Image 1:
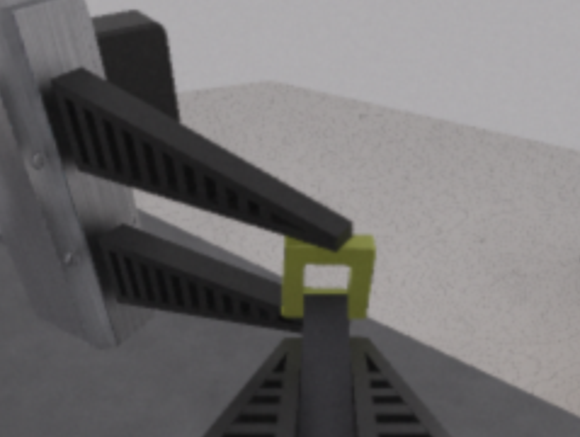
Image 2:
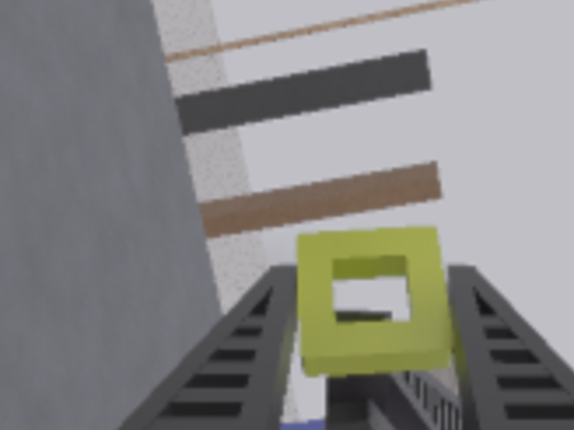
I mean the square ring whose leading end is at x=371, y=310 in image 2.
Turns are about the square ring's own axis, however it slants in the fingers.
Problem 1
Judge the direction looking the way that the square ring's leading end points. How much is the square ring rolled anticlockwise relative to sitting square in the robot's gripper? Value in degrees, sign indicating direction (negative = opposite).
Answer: 4

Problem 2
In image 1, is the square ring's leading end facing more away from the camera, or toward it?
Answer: Toward

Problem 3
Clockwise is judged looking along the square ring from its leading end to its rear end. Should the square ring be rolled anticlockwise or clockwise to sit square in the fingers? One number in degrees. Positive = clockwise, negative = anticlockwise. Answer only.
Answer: -4

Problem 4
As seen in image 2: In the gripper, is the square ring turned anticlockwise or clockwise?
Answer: Anticlockwise
